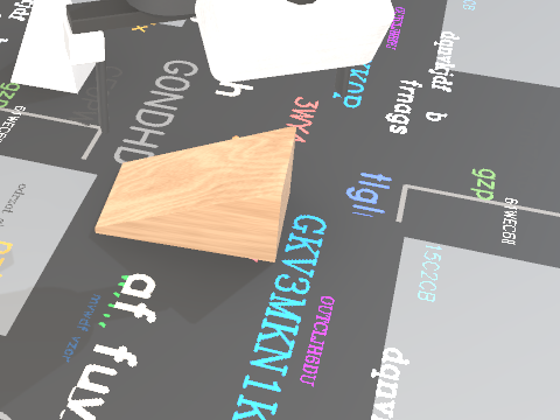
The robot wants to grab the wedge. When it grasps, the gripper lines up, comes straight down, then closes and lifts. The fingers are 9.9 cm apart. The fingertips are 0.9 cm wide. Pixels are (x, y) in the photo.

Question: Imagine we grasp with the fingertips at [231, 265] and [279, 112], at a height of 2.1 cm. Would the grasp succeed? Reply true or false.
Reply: true
